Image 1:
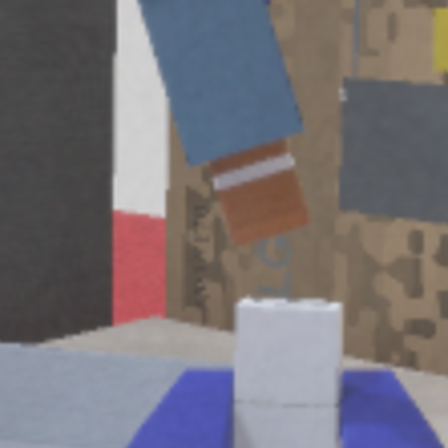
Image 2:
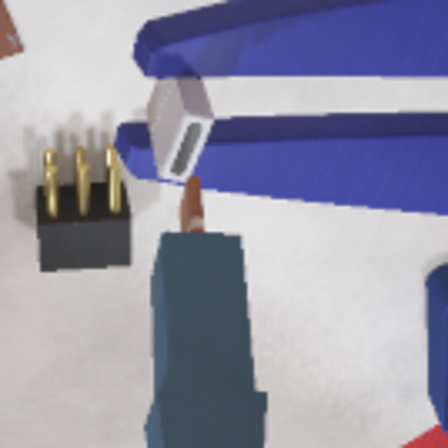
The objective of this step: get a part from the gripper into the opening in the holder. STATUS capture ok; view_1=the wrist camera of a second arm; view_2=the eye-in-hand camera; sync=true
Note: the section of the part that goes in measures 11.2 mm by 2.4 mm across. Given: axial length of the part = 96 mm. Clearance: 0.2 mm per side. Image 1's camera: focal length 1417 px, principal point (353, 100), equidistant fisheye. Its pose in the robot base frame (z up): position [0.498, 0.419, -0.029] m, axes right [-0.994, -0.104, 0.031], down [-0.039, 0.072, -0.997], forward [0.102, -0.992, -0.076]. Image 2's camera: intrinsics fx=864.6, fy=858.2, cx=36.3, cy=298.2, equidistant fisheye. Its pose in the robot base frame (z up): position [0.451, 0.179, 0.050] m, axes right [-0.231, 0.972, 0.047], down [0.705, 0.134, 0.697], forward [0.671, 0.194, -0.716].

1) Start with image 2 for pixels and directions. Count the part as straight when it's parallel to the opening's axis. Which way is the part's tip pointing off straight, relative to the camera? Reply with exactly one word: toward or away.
toward
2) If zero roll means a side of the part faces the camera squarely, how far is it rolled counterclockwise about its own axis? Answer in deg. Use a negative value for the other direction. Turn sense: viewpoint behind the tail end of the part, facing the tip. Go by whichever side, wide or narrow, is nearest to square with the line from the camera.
-11
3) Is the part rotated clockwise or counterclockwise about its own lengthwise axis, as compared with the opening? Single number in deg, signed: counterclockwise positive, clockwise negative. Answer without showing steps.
+13
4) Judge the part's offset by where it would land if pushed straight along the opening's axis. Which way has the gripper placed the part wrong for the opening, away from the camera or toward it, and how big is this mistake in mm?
Away from the camera, 2.4 mm.
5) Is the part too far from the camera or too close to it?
Too far from the camera, by 2.4 mm.
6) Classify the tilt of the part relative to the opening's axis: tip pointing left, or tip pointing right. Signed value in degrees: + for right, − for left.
+7
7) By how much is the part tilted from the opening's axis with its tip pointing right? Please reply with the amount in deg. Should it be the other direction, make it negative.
+7
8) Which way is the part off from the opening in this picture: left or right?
left
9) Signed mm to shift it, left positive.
-1.3 mm
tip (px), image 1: (272, 235)
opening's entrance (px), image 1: (290, 302)
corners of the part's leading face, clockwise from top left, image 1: (236, 245), (308, 222), (309, 224), (237, 247)
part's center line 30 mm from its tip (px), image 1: (207, 26)
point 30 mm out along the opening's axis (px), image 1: (296, 86)
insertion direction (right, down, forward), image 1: [-0.03, 1.00, 0.03]
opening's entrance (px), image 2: (186, 149)
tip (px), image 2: (189, 193)
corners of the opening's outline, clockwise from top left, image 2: (190, 121), (204, 124), (183, 176), (168, 173)
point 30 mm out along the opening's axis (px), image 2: (213, 263)
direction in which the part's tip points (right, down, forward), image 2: [0.03, -0.89, 0.46]
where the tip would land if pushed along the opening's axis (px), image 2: (182, 161)
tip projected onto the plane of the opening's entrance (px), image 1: (271, 301)
